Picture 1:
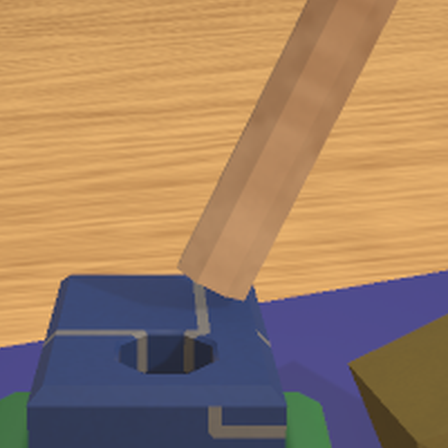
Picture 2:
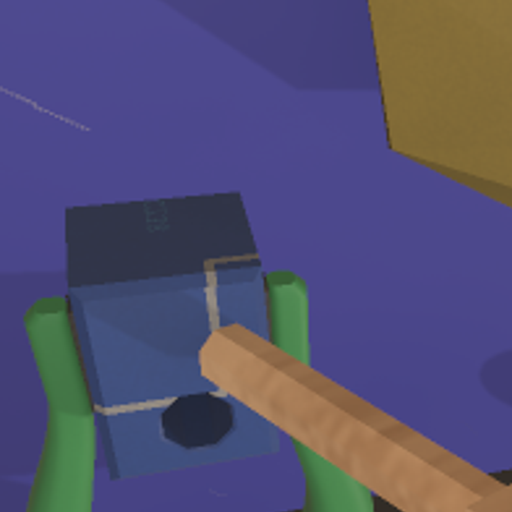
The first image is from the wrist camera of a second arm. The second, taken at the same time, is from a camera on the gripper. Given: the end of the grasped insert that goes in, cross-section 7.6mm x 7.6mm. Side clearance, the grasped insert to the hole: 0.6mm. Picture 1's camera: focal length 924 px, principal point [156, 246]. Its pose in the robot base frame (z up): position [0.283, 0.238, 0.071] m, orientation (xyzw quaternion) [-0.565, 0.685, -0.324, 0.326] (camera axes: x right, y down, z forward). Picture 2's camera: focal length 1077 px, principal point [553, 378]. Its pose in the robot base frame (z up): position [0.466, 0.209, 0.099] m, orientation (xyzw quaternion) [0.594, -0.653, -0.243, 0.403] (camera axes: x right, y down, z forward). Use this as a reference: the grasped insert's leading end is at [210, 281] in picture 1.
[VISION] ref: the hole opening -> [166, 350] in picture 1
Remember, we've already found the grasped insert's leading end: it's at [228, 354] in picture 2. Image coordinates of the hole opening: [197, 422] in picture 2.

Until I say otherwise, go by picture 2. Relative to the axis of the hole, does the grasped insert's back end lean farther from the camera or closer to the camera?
Closer
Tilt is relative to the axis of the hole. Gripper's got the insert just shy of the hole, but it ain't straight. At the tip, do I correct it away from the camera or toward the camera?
Toward
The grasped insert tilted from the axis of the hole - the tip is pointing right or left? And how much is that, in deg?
Left, 26°
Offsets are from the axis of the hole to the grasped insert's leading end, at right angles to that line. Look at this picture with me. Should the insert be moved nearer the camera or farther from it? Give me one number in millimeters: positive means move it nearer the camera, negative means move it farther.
-11.5 mm
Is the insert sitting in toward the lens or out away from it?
in
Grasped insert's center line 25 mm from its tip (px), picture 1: [322, 59]
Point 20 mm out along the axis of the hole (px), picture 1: [166, 137]
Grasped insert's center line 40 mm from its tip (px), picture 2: [443, 492]
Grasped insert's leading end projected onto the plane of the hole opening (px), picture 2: [225, 343]
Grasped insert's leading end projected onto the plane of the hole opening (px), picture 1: [210, 302]
